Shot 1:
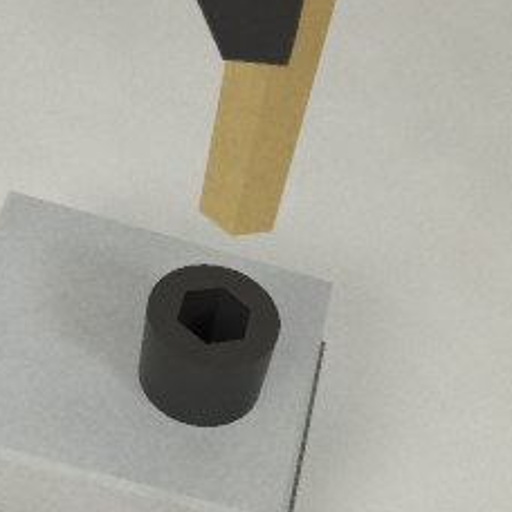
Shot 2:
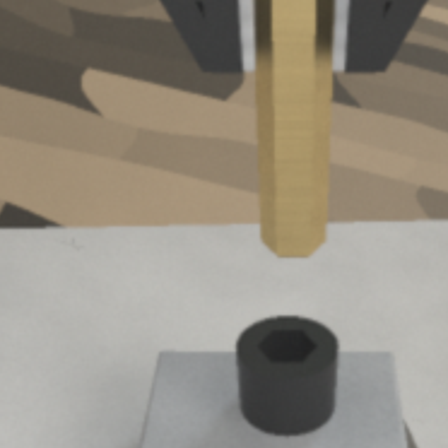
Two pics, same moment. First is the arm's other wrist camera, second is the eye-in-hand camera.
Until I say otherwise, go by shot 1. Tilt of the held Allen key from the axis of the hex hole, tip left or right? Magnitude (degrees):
0°
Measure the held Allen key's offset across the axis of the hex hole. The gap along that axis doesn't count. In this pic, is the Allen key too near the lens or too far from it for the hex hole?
Too near
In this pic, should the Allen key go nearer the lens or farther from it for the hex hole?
Farther
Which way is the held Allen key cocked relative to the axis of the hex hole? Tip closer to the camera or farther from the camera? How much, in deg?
0°
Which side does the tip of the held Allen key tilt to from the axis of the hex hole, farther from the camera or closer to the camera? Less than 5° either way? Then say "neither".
neither
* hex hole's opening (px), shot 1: (214, 314)
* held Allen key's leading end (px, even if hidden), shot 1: (238, 210)
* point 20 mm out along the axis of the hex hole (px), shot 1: (248, 168)
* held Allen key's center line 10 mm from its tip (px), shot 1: (259, 121)
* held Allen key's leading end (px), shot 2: (293, 244)
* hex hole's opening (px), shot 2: (287, 345)
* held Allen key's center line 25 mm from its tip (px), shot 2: (293, 16)
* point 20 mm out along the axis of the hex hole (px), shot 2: (286, 212)
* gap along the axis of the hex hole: 16 mm
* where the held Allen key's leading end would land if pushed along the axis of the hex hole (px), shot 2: (293, 345)
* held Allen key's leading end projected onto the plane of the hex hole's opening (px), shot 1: (213, 320)
